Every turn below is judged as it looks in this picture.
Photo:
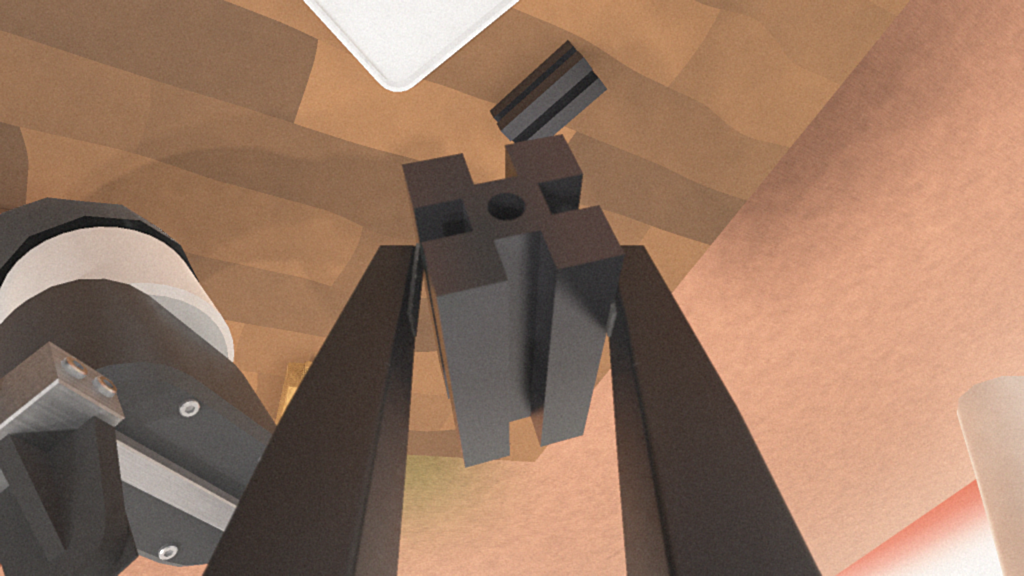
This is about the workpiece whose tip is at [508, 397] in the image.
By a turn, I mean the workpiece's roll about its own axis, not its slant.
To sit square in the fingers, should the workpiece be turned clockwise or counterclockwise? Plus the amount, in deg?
16 deg clockwise

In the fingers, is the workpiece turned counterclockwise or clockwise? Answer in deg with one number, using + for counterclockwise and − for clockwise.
16
